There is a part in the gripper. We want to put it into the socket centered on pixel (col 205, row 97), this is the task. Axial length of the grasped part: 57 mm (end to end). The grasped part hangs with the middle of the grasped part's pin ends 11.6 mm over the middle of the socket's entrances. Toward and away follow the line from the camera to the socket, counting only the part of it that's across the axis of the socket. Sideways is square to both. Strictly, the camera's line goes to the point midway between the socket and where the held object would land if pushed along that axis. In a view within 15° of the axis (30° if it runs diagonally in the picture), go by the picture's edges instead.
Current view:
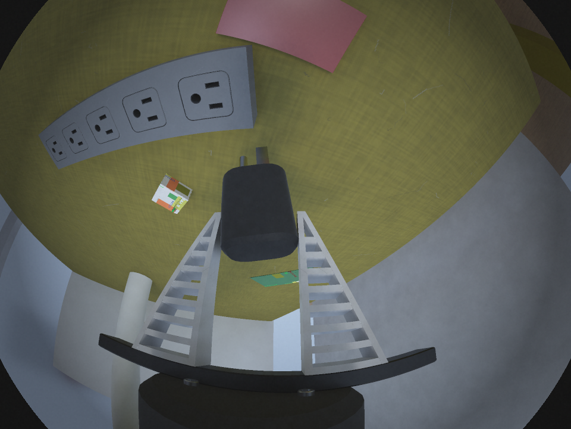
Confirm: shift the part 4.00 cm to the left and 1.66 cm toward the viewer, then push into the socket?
Not yet. Tilt the part's rear end 10 deg to the left, pivoting on its leading end. Then make that move, and slide it straight in.
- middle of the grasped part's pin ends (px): (253, 157)
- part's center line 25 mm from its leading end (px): (255, 190)
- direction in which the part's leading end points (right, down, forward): [-0.14, -0.85, 0.51]
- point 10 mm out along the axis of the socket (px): (199, 103)
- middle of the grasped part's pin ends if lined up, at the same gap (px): (197, 104)
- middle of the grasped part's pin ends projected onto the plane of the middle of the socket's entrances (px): (255, 146)
